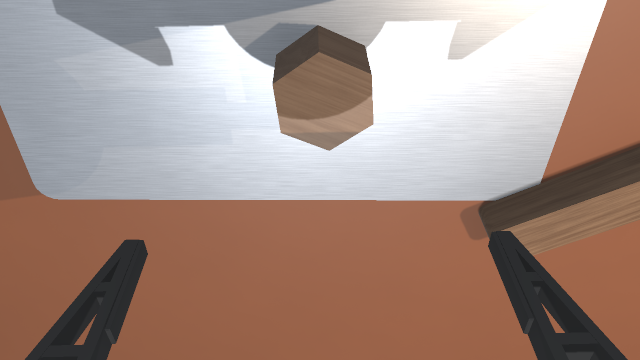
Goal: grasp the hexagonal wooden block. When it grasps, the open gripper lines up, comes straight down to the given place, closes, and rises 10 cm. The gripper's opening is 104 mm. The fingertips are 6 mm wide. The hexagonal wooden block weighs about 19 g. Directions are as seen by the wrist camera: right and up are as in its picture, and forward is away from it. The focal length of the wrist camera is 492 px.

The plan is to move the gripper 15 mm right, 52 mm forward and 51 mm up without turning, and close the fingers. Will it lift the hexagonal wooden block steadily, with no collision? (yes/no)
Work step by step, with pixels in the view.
Open fingertips: (227, 104) and (482, 99)
Their height above the table: 15 mm
Way in: clear.
The fingers overlap it by 12 mm from their tips.
Width at the pads: 37 mm
Once gripped, the pads press on it head-on.
Weight: about 19 g
Center of mass: (323, 88), 6 mm horizontally from the middle of where it's gripped
The pads can hold that.
Answer: yes

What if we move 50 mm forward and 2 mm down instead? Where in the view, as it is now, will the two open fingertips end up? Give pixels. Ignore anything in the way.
(189, 233) and (447, 227)

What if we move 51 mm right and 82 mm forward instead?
(316, 222) and (537, 217)
